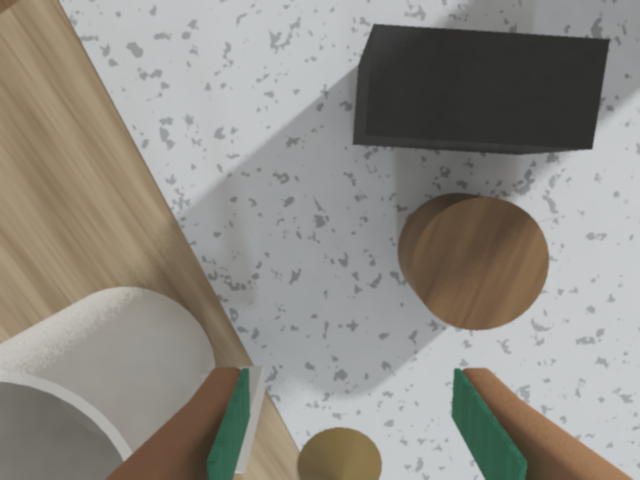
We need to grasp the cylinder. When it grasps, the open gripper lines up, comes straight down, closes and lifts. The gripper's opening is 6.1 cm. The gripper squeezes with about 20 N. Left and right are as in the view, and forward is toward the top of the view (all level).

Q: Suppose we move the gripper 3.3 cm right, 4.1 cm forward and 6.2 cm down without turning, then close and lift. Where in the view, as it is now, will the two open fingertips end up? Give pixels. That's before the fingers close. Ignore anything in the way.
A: (346, 228) and (489, 228)

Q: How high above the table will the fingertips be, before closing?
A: 2.4 cm

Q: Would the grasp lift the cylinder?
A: No
